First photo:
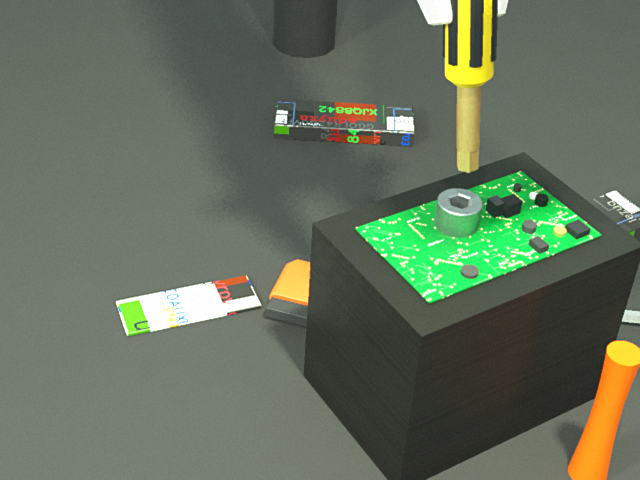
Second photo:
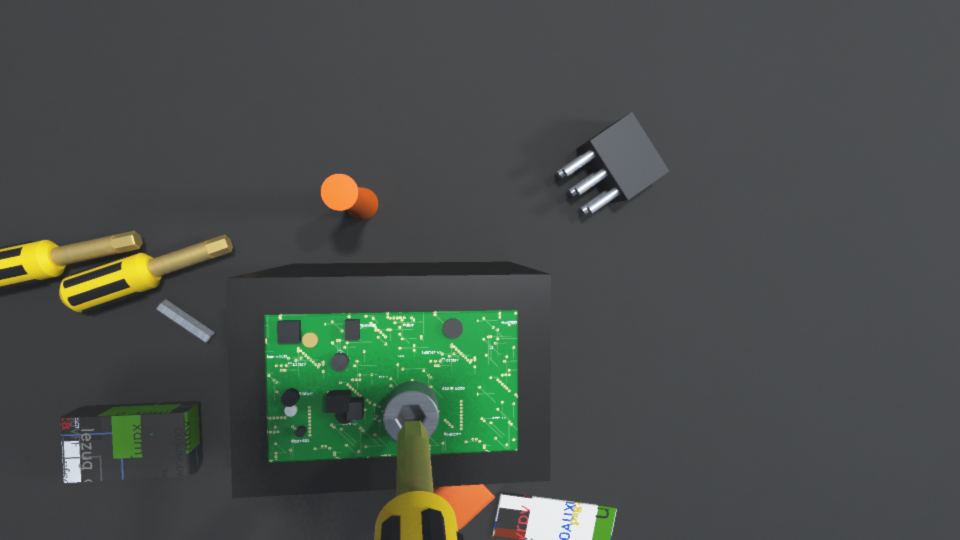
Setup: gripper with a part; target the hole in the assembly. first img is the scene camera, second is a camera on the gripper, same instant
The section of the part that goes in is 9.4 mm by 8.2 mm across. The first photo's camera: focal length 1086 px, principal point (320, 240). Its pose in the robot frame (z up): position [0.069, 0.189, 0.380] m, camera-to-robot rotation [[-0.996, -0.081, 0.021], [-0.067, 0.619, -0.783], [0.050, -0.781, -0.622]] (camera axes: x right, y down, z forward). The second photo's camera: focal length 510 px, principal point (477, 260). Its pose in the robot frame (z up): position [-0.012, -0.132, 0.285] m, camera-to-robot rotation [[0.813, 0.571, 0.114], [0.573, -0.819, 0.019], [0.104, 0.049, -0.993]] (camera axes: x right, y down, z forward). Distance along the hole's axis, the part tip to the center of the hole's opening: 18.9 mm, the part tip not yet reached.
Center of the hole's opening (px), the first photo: (460, 201)
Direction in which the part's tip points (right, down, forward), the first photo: [0.06, 0.84, 0.54]
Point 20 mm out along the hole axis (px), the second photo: (409, 441)
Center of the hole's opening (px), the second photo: (411, 418)
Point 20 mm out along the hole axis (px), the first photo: (466, 162)
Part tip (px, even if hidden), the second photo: (412, 432)
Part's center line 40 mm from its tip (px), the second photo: (415, 521)

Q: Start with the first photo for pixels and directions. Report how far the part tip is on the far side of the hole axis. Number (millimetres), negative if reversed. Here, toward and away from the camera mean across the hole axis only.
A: -3

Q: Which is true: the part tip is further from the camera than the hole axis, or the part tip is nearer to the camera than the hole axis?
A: Nearer
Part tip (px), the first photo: (467, 168)

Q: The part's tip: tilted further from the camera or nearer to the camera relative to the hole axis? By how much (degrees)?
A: Nearer, 5 deg

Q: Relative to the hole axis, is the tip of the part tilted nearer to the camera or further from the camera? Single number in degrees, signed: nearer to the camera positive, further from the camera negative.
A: 5

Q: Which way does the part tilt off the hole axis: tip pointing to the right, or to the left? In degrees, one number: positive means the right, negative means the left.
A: 7

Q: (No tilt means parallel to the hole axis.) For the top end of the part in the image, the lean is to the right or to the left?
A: left
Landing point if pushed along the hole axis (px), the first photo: (461, 204)
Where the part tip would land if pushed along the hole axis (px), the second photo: (414, 411)
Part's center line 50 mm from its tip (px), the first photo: (469, 54)
